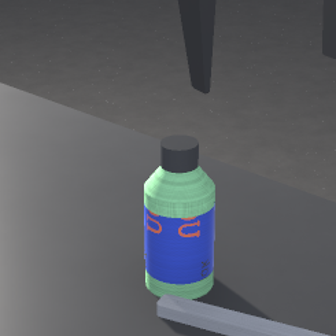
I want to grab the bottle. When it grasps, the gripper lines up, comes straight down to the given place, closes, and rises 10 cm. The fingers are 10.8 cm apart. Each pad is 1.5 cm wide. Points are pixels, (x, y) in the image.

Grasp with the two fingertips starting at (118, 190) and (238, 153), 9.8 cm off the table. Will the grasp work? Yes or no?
Yes
